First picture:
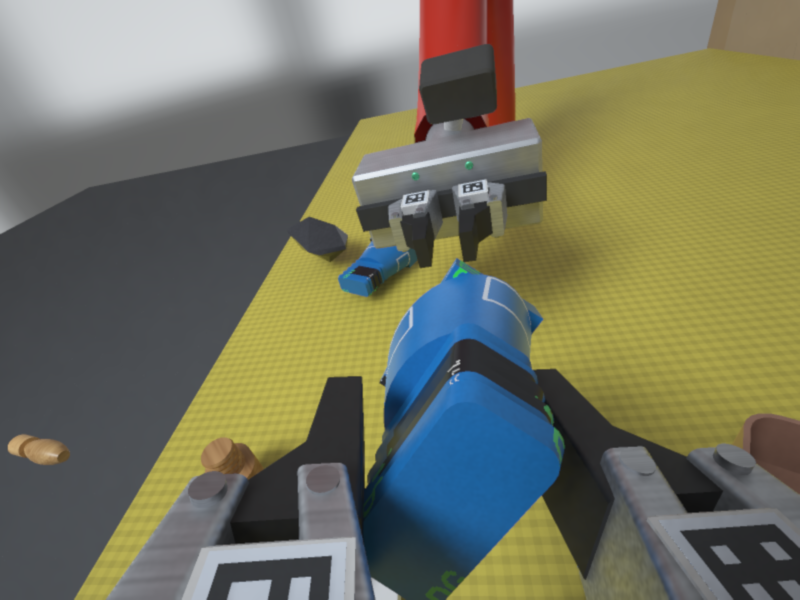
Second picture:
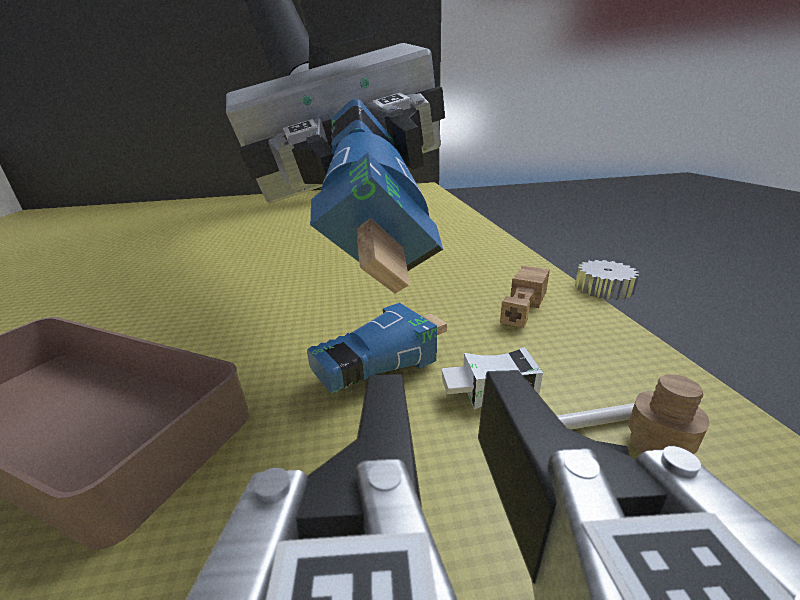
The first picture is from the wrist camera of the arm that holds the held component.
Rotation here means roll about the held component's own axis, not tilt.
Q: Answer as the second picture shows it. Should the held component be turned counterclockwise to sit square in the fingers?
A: No
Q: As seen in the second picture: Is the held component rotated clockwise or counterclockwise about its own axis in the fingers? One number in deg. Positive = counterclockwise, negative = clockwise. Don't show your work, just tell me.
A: 31
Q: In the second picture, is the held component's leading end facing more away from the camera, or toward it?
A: Toward
